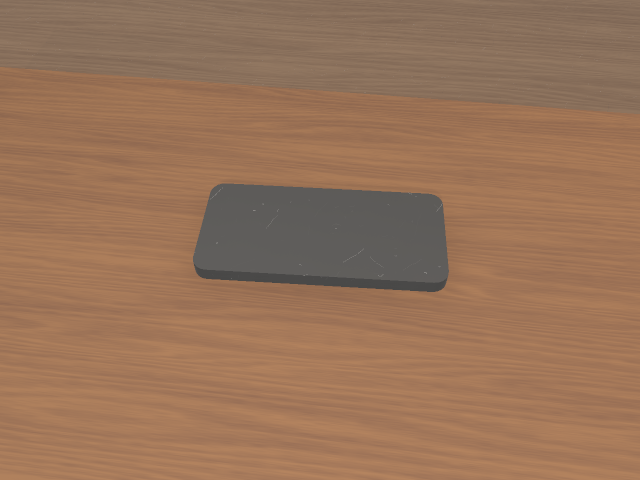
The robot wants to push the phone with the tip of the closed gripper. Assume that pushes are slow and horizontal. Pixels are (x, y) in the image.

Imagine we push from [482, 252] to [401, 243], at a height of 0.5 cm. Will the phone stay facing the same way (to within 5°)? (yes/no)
yes
